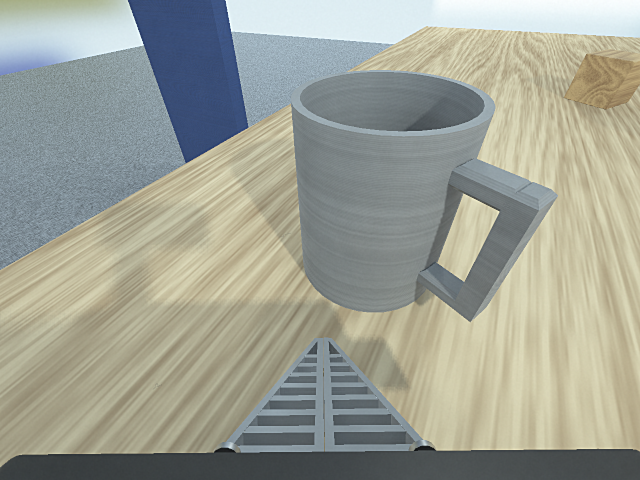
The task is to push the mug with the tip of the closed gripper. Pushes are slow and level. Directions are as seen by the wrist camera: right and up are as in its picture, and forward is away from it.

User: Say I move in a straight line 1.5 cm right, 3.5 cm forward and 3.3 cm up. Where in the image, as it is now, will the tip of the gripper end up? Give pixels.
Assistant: [349, 262]

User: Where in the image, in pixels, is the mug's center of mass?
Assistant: [382, 210]

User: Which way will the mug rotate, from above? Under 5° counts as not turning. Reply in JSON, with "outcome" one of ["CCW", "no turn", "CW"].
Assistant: {"outcome": "CW"}
